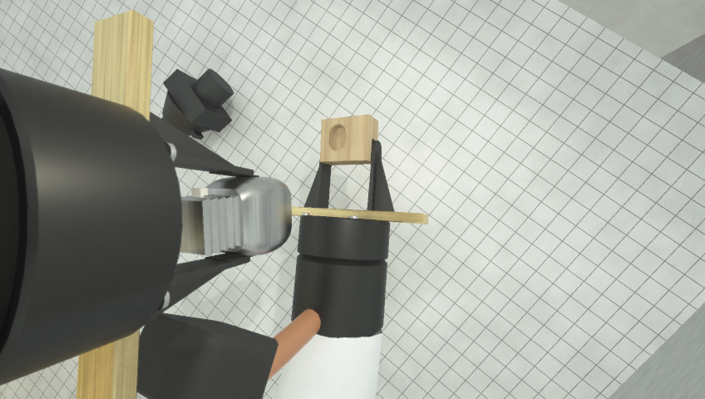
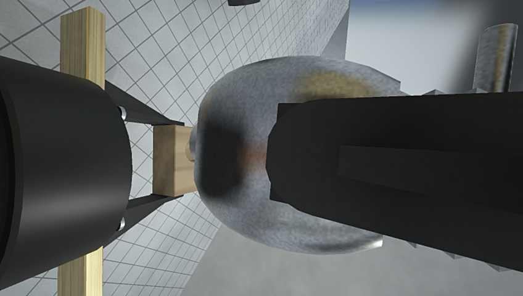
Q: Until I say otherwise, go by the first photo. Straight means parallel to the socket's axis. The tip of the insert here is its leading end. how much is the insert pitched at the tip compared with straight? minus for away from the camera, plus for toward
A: -6°

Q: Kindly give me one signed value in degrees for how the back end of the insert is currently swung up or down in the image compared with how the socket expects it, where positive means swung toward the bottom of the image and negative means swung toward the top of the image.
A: +5°

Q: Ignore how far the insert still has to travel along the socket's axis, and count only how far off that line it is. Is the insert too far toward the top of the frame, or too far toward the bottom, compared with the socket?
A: Too far toward the bottom
